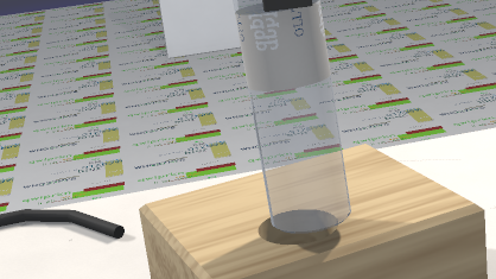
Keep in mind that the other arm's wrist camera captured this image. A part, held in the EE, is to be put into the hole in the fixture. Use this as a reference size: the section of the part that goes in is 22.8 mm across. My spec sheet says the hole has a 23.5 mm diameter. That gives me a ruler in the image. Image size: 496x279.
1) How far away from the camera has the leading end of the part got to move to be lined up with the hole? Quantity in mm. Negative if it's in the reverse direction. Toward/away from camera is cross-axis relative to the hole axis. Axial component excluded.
+5.7

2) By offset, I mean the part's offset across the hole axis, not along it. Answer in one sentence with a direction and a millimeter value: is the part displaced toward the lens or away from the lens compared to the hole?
It is displaced 5.7 mm toward the lens.

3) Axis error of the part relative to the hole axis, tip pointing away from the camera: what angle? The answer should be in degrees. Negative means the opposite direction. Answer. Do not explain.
-4

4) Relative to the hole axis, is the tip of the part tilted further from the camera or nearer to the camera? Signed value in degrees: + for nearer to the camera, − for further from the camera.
+4

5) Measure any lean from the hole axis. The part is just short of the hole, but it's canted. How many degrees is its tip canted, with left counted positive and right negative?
-3°

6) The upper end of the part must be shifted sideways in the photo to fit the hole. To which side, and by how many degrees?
Right, 3°

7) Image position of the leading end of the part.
(311, 219)

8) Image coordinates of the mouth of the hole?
(298, 226)

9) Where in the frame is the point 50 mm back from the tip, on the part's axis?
(283, 46)

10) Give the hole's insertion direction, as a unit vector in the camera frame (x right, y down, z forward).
[0.10, 0.94, 0.33]

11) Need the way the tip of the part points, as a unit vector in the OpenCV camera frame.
[0.15, 0.95, 0.26]

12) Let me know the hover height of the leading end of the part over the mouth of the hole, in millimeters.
4.4 mm

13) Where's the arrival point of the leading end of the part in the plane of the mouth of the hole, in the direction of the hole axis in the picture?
(313, 233)
